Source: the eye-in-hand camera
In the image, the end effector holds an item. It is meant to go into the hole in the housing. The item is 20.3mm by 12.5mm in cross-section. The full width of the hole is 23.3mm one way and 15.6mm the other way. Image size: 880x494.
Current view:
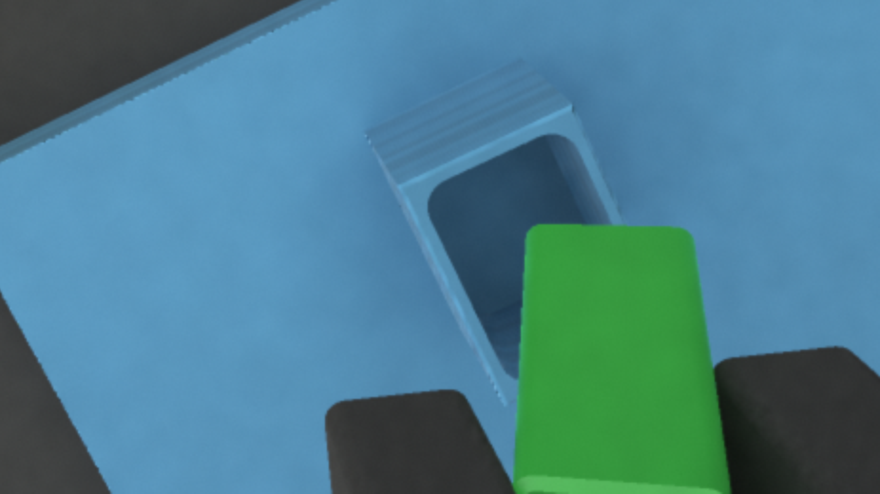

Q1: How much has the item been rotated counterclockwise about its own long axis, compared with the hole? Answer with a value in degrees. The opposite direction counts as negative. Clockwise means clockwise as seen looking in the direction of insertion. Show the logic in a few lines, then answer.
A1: Across its tip, its midline runs from (539, 328) to (686, 335)
Matched to the hole, that would run from (544, 348) to (682, 314)
So it's rolled about 20° clockwise
So: -20

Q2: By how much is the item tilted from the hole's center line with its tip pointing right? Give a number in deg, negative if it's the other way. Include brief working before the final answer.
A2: Tip at (611, 332)
10 mm back along its center line: (615, 405)
If it were straight, that would be at (659, 391)
The difference has a component of 39.6 px left
At about 13.41 px/mm, that's 39.6 / 13.41 = 3.0 mm
Its rear end leans asin(3.0 / 10) = 17° that way, so its tip points right
So: 17

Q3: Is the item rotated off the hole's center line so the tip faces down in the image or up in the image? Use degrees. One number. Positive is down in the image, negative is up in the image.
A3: -9

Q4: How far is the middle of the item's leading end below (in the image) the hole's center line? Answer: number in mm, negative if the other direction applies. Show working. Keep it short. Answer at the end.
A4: Tip at (611, 332), hole at (539, 260)
Gap along the axis ≈ 24.6 mm
Pushed straight in, it lands at (522, 220)
Its miss has a component of 39.4 px up in the image
Scale that way ≈ 9.68 px/mm
Offset = 39.4 / 9.68 = 4.1 mm
So: -4.1

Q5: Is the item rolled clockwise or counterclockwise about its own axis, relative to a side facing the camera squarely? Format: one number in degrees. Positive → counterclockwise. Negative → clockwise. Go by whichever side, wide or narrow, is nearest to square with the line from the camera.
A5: 0
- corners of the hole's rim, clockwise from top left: (417, 193), (566, 123), (659, 325), (513, 391)
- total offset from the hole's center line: 4.5 mm
